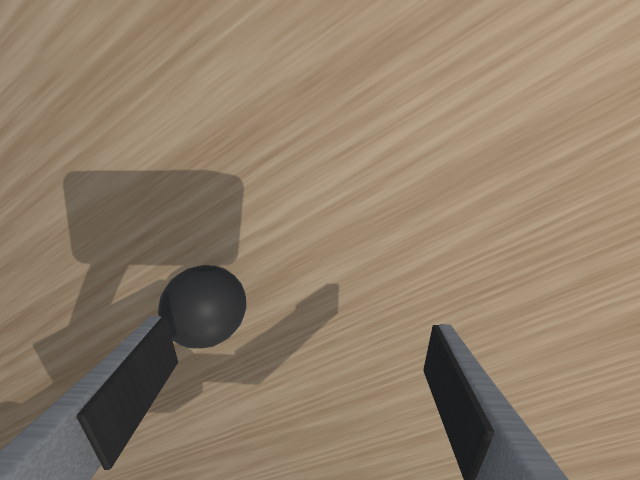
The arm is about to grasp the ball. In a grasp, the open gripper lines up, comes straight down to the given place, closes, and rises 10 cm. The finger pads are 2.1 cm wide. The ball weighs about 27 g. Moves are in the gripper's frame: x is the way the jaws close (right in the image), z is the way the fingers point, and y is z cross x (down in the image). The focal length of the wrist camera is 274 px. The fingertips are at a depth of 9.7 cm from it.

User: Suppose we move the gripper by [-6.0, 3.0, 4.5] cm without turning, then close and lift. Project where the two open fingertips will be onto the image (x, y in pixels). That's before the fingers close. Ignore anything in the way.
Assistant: [122, 319] and [282, 323]

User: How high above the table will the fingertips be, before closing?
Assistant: 2.4 cm

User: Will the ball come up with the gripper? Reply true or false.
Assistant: true
